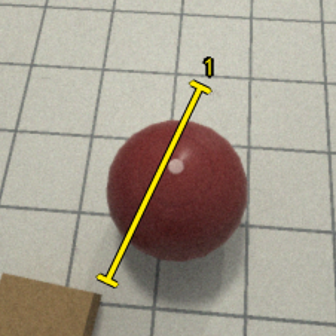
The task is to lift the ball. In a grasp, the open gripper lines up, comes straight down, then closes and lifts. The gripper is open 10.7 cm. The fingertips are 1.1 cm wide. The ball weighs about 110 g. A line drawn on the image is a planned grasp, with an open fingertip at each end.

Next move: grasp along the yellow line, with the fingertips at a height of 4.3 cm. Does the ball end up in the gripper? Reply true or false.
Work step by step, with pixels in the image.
Open fingertips: [107, 280] and [200, 87]
Way in: clear.
The fingers overlap it by 2.6 cm from their tips.
Width at the pads: 6.5 cm
Once gripped, the pads press on it about 15° from head-on.
Weight: about 110 g
Center of mass: [176, 189], 1.0 cm horizontally from the middle of where it's gripped
The pads can hold that.
Answer: true
